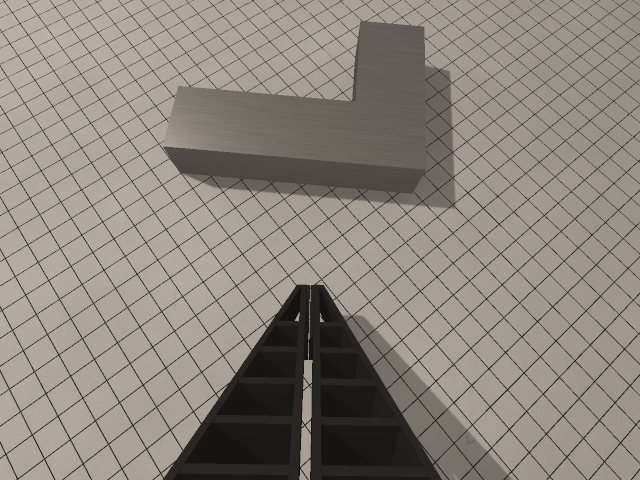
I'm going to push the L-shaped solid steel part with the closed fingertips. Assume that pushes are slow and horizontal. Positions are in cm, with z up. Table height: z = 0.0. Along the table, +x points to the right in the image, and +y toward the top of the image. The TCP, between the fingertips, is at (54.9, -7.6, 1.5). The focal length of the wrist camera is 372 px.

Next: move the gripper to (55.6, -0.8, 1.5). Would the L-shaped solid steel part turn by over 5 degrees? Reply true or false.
false

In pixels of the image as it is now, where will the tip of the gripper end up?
(328, 119)
